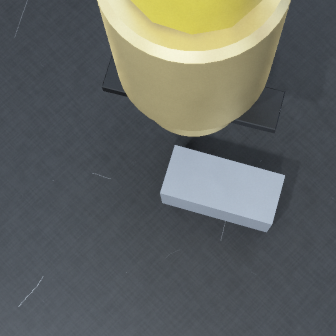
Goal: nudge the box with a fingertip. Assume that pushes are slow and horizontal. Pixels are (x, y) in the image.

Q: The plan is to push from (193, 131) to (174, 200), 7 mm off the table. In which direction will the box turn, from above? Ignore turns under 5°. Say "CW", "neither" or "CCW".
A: CCW
